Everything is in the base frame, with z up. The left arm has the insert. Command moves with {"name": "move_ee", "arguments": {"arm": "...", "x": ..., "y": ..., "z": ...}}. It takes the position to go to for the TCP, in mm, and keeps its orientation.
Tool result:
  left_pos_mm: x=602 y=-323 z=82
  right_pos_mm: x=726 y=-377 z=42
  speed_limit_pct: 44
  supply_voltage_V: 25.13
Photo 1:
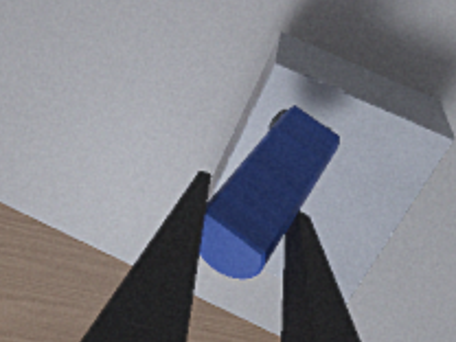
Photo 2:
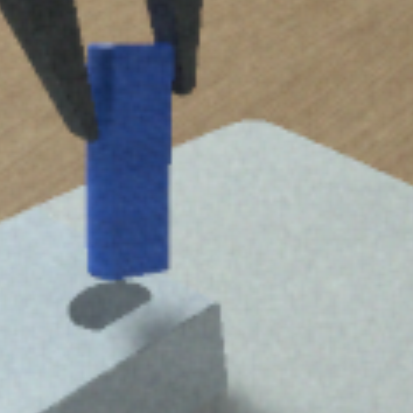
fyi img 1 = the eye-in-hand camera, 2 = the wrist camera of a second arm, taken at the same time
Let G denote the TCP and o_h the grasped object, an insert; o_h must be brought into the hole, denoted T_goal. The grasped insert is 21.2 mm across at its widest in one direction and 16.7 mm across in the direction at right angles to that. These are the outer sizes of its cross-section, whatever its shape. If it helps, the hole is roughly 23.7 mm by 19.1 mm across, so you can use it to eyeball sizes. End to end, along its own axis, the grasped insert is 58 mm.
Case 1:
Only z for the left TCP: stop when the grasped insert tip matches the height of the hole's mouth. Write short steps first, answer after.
Now at x=602 y=-323 z=82
Move by x=0 y=0 z=-15
x: 602 + 0 = 602
y: -323 + 0 = -323
z: 82 - 15 = 67
Answer: {"name": "move_ee", "arguments": {"arm": "left", "x": 602, "y": -323, "z": 67}}

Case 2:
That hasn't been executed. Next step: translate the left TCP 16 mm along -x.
{"name": "move_ee", "arguments": {"arm": "left", "x": 586, "y": -323, "z": 82}}
